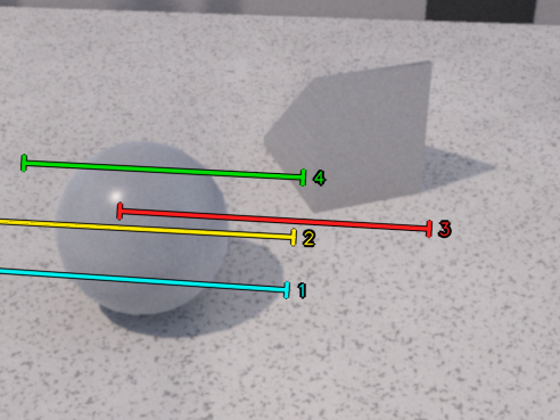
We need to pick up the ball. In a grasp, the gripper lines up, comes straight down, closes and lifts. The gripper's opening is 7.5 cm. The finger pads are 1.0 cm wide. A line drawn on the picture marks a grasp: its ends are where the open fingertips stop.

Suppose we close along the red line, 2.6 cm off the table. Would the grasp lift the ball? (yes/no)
no
